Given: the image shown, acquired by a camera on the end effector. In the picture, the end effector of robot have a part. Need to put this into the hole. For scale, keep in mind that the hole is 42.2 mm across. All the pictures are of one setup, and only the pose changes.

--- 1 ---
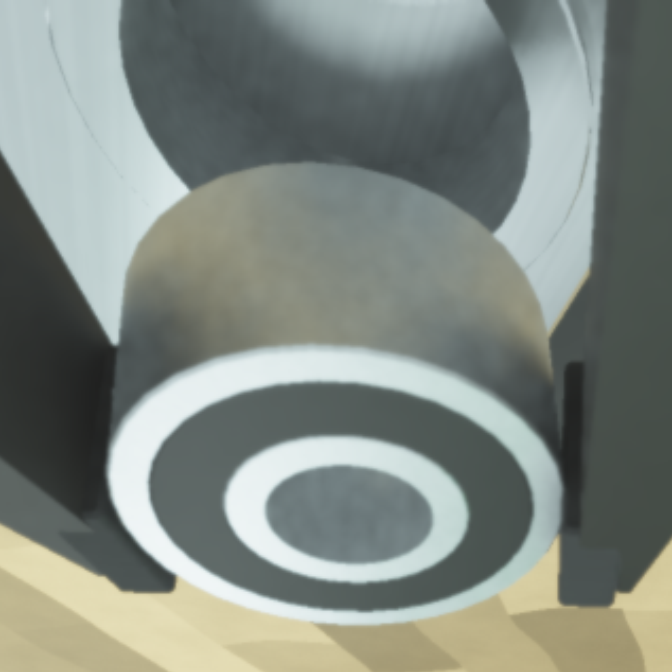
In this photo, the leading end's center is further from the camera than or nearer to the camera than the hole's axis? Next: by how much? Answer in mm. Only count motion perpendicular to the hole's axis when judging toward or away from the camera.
2.0 mm further

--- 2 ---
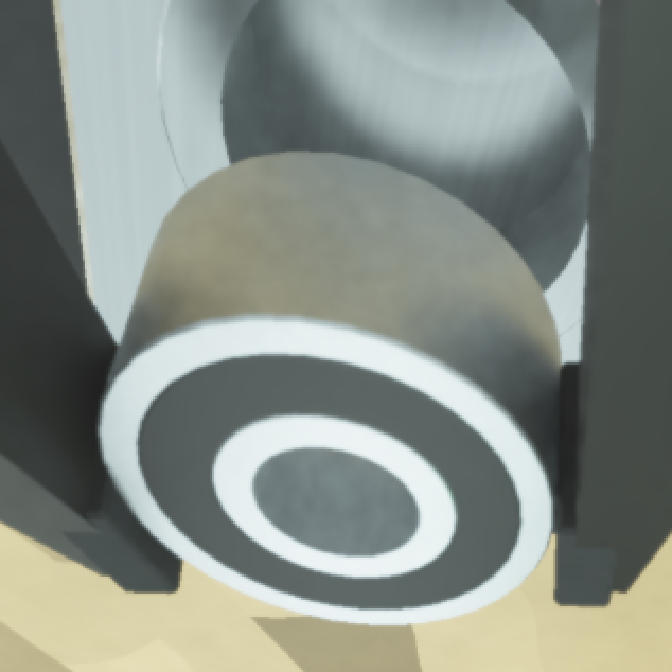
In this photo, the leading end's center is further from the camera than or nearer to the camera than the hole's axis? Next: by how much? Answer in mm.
1.3 mm further

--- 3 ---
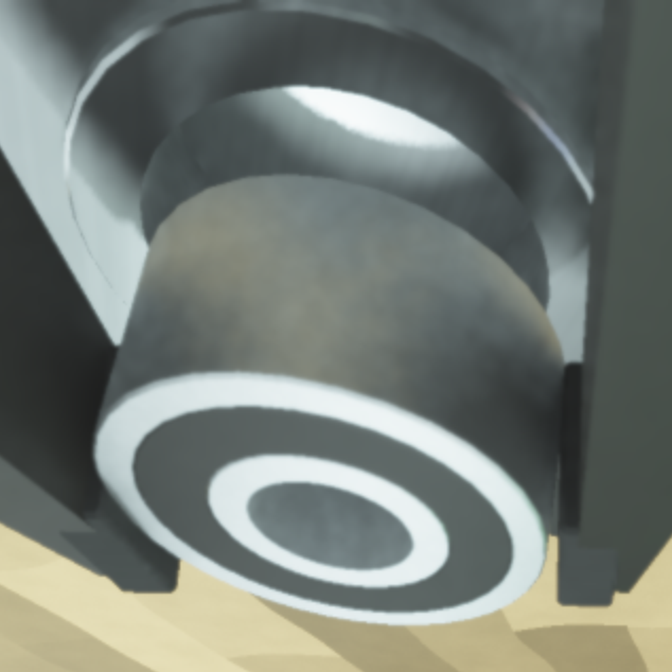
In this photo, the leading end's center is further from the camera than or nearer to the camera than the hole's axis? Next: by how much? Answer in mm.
2.9 mm nearer

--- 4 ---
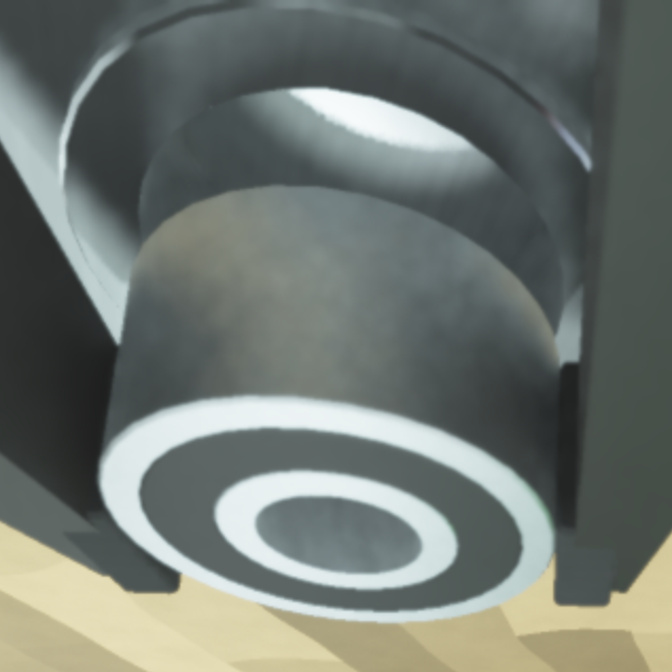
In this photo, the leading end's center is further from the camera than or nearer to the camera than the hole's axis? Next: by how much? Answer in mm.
0.1 mm further

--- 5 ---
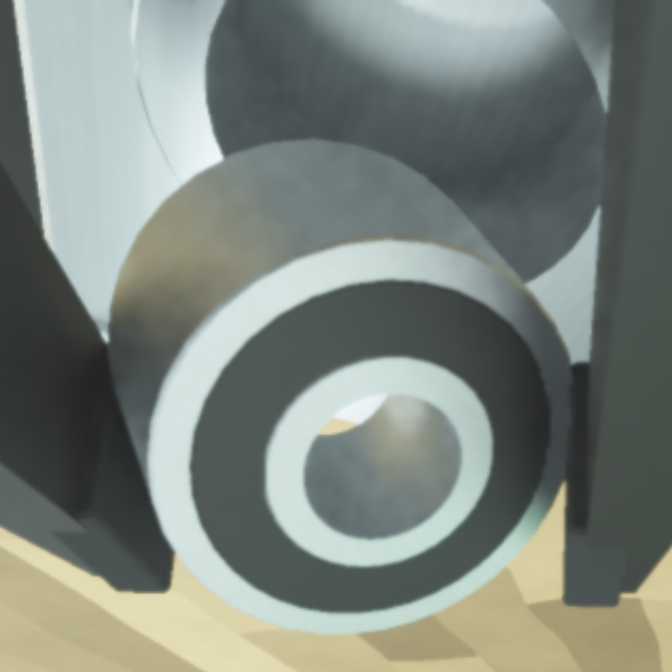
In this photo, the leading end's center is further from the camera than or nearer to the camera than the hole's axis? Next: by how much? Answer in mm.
6.7 mm further

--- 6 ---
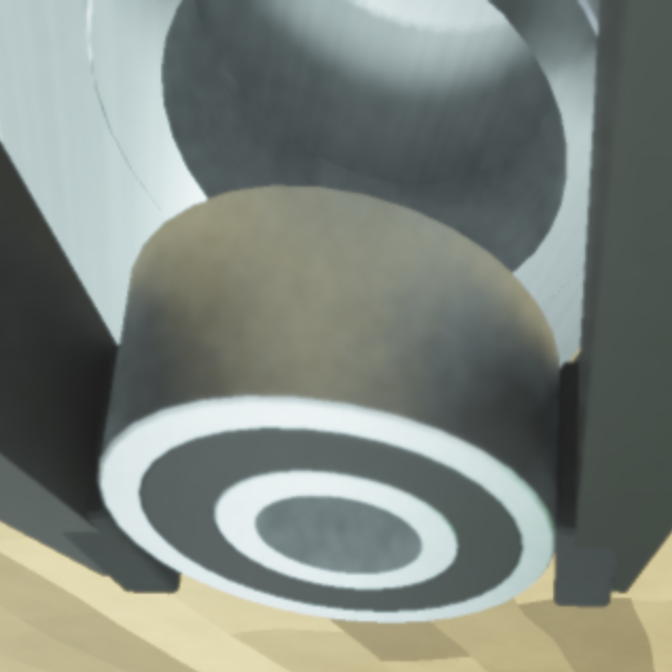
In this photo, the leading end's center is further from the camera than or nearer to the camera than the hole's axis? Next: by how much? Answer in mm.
0.0 mm

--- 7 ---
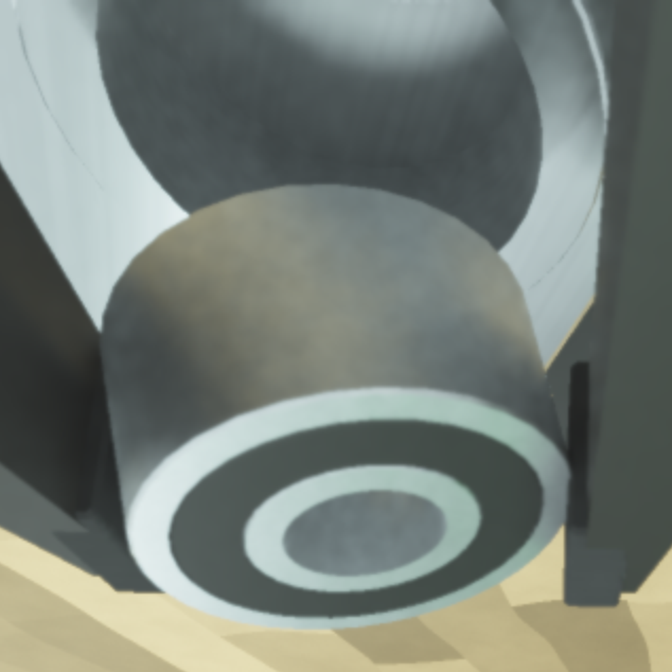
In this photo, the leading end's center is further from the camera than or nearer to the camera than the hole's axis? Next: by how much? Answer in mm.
6.0 mm further

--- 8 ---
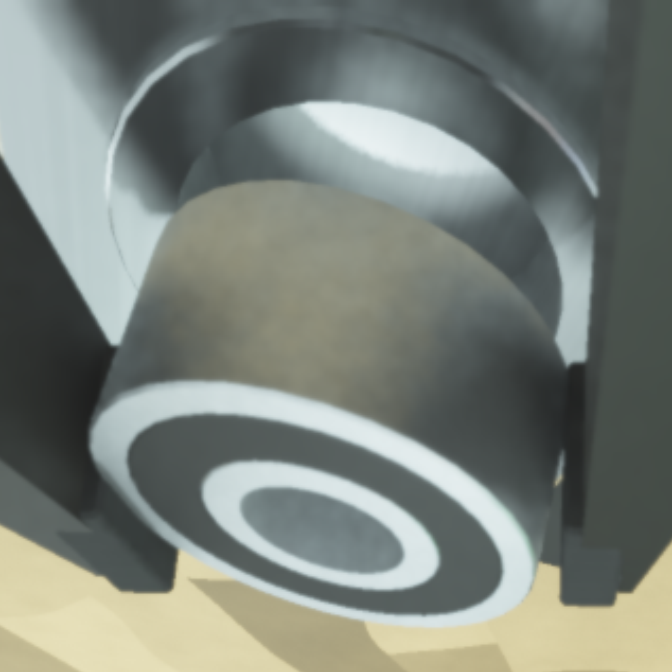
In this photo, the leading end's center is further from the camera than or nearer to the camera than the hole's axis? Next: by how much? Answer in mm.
5.9 mm nearer
